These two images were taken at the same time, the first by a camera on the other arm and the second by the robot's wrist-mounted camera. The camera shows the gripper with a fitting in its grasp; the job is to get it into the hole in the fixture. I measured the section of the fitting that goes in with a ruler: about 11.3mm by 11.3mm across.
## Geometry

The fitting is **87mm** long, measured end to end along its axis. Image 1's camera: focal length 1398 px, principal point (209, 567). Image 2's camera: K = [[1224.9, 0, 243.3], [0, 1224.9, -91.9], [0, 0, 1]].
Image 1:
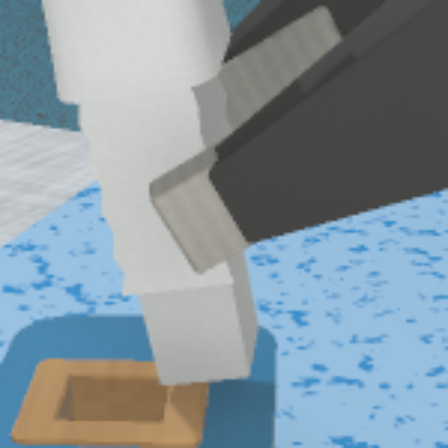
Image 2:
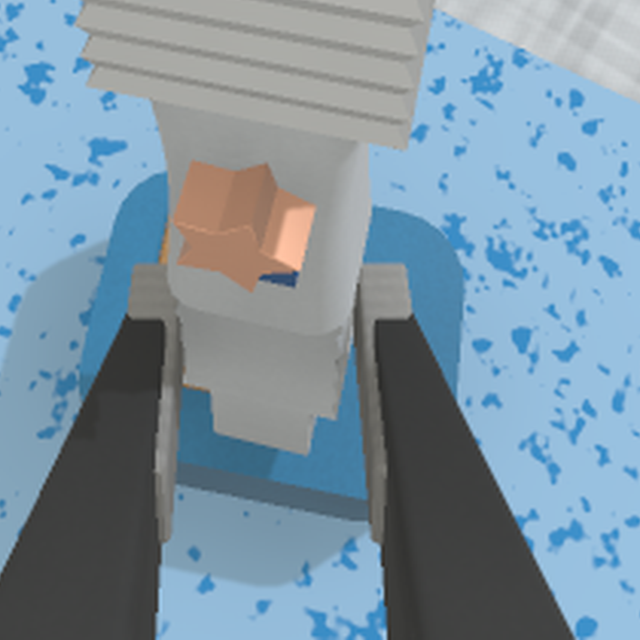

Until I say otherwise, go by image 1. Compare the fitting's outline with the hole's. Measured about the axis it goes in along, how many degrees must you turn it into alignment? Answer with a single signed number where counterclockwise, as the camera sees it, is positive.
+4 degrees

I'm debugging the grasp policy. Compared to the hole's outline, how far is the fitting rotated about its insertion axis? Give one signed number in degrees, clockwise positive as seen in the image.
4°

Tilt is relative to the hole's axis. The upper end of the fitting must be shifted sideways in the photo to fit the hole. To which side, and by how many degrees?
Right, 11°

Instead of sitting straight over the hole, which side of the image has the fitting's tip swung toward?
Right

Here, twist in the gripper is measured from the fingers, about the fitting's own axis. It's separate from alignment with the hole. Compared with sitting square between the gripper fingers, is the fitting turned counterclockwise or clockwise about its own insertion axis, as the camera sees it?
Clockwise

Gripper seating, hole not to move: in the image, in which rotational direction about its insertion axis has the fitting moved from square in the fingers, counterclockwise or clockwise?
Clockwise

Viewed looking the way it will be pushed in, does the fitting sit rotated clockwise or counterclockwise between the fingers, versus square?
clockwise

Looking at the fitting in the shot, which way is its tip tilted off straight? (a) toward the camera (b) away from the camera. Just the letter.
b

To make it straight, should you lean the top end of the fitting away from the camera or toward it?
away

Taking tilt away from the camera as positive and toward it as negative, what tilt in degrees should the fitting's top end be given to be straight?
+6°

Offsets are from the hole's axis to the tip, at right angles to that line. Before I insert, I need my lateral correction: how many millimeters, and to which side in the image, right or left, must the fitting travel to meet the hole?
12.1 mm, left

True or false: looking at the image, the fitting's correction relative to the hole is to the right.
False

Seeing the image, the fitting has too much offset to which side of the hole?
The right

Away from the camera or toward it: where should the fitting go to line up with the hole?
Toward it
